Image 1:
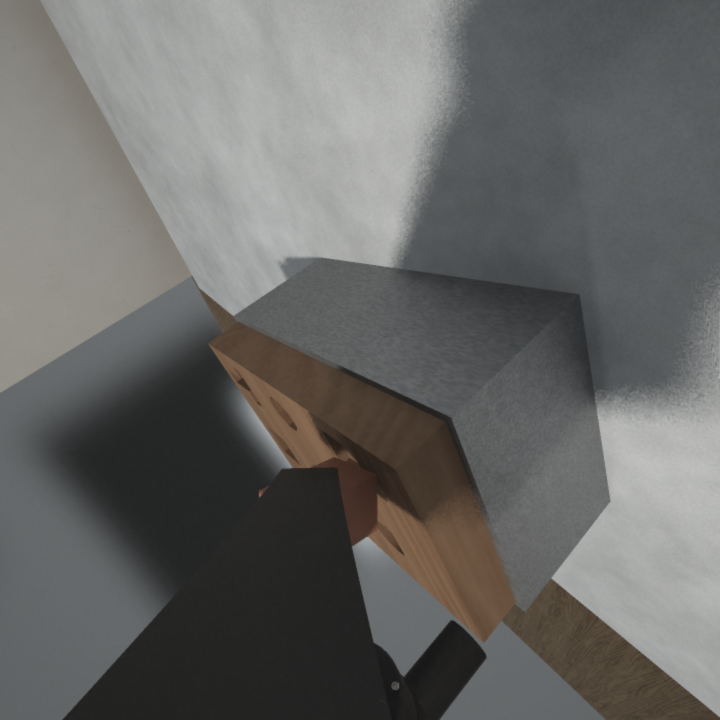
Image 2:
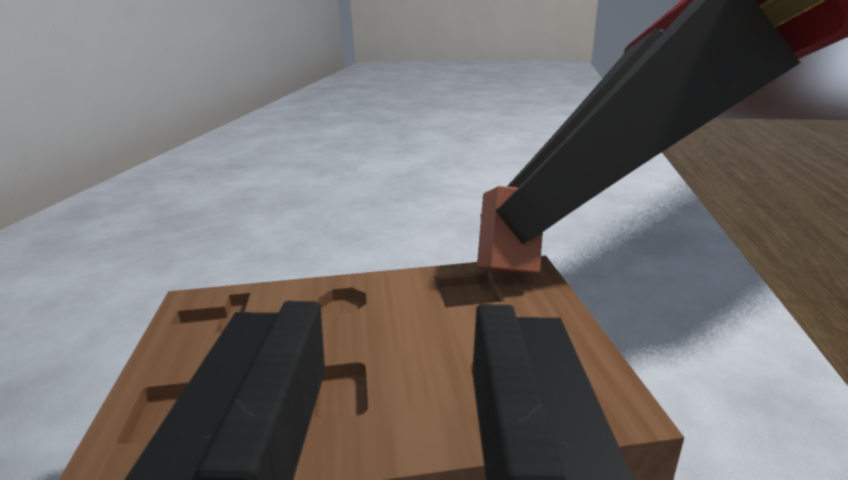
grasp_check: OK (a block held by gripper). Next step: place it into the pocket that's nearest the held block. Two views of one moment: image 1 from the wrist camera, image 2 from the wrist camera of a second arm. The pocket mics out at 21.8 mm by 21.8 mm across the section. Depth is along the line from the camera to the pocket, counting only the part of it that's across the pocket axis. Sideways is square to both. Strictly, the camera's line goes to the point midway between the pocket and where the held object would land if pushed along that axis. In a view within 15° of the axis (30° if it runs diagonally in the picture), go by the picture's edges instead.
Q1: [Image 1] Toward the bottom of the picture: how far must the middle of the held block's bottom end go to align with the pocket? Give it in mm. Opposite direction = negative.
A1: -11
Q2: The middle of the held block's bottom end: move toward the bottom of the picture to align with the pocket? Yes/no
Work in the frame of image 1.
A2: no
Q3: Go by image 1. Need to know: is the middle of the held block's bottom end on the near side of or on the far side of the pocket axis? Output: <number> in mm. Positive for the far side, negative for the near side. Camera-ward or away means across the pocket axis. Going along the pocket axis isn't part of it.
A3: -11
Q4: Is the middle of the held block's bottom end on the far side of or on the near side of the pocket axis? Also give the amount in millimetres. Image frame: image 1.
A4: 11 mm to the near side
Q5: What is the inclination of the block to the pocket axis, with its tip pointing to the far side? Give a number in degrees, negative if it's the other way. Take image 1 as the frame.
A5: 29
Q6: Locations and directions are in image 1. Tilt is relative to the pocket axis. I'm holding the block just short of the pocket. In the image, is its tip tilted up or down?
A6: Down
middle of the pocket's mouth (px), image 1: (344, 459)
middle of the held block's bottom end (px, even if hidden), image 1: (356, 491)
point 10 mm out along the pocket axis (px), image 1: (323, 478)
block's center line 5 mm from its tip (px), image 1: (345, 497)
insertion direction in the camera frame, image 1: [0.73, -0.59, 0.35]
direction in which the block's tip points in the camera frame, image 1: [0.69, -0.18, 0.70]
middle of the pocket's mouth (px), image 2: (467, 288)
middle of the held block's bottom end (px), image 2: (506, 270)
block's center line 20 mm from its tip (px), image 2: (511, 220)
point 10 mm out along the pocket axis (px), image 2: (467, 265)
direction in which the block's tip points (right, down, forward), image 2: [-0.09, 0.99, -0.07]
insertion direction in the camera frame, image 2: [0.03, 0.90, 0.44]
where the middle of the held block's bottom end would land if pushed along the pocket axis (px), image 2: (506, 284)
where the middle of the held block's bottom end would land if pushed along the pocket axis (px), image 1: (370, 478)
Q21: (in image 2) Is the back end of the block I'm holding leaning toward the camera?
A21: No.
